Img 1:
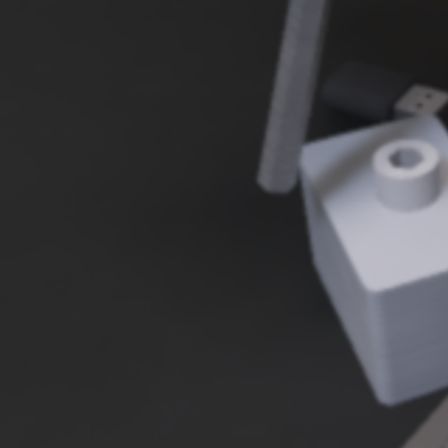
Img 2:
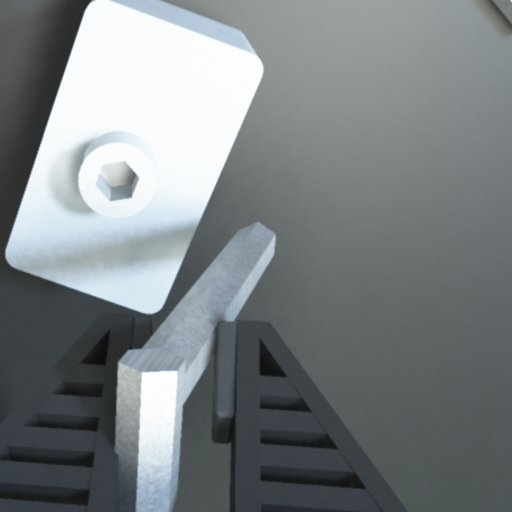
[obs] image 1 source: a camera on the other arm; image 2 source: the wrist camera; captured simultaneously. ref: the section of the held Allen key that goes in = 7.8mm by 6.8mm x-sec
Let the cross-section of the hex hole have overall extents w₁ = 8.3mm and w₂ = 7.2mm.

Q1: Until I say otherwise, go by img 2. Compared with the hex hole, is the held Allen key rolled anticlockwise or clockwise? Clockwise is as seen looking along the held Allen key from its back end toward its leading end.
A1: Anticlockwise

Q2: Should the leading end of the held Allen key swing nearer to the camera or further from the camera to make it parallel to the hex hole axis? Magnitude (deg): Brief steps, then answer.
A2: Leading end at [256, 241]
50 mm back along its center line: [194, 329]
If it were straight, that would be at [294, 370]
The difference has a component of 42.4 px nearer to the camera
At about 6.57 px/mm, that's 42.4 / 6.57 = 6.5 mm
Its back end leans asin(6.5 / 50) = 7° that way, so its leading end points further from the camera
Answer: Nearer, 7°

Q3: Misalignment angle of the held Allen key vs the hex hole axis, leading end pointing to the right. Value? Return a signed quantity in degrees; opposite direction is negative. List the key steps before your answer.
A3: Leading end at [256, 241]
50 mm back along its center line: [194, 329]
If it were straight, that would be at [294, 370]
The difference has a component of 95.4 px to the left
At about 7.51 px/mm, that's 95.4 / 7.51 = 12.7 mm
Its back end leans asin(12.7 / 50) = 15° that way, so its leading end points to the right
Answer: 15

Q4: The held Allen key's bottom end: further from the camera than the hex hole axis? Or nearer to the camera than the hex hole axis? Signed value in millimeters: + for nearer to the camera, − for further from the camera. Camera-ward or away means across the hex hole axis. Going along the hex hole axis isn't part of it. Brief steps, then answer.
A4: Img 2: leading end at [256, 241], hex hole at [117, 181]
Img 1: leading end at [276, 184], hex hole at [405, 158]
Let g be the gap along the axis, d the offset away from img 2's camera, and s the offset to the right in img 2
s ≈ 24.2 mm
In img 2 it looks 7.7 mm out along the axis: 0.29 g + 0.93 d - 0.24 s = 7.7
In img 1 it looks -2.8 mm out along the axis: 0.8 g + 0.44 d - 0.41 s = -2.8
Solving: g = 1.1 mm, d = 14.2 mm
Answer: -14.2
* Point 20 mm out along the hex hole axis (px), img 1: [398, 82]
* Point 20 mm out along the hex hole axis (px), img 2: [112, 216]
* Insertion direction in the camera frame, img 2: [0.08, -0.42, 0.90]
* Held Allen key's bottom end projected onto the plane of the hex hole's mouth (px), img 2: [256, 239]
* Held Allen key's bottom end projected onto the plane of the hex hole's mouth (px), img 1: [277, 188]

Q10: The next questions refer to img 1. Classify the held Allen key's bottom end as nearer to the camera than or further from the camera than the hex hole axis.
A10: Nearer
